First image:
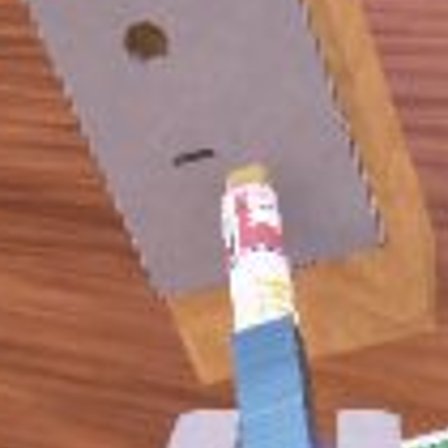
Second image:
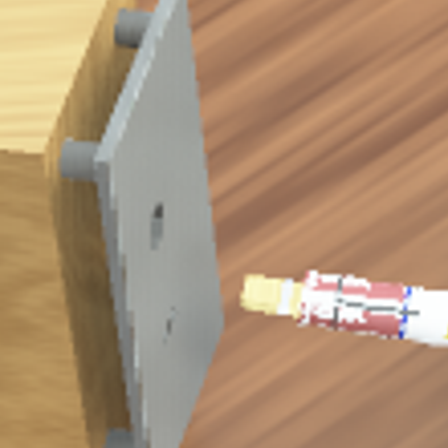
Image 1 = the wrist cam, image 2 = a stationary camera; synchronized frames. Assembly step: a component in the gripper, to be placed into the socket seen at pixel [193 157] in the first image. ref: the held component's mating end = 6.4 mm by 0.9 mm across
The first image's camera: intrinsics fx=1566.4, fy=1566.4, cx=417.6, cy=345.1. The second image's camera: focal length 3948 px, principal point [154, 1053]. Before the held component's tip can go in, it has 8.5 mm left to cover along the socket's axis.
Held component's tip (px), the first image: [245, 170]
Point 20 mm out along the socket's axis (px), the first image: [175, 225]
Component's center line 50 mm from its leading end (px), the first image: [277, 410]
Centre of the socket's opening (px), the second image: [169, 325]
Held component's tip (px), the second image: [244, 289]
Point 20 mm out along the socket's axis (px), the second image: [307, 343]
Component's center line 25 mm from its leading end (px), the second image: [420, 315]
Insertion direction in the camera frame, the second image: [-0.96, -0.17, 0.23]
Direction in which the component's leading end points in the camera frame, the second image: [-0.99, -0.15, 0.04]
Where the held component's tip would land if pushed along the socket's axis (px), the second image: [186, 282]
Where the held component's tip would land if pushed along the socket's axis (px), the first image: [250, 143]

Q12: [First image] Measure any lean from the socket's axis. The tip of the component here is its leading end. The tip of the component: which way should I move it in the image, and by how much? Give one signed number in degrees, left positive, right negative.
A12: -11°

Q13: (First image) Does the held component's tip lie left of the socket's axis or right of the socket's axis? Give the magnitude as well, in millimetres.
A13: Right, 7.7 mm

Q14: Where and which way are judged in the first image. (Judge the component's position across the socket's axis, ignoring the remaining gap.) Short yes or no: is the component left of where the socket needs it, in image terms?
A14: No

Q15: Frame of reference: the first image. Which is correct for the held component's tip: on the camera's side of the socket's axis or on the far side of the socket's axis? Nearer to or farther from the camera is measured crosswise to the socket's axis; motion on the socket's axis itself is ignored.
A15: Camera's side

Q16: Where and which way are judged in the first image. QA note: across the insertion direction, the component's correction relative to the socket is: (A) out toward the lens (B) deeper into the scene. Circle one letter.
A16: B

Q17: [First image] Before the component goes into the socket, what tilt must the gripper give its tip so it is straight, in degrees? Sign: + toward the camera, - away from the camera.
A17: -4°

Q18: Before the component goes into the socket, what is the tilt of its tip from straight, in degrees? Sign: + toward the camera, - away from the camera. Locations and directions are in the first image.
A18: +4°

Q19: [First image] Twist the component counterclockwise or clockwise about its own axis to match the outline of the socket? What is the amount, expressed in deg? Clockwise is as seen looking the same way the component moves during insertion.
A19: Clockwise, 1°

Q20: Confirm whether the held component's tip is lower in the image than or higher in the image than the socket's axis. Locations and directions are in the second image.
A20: Higher
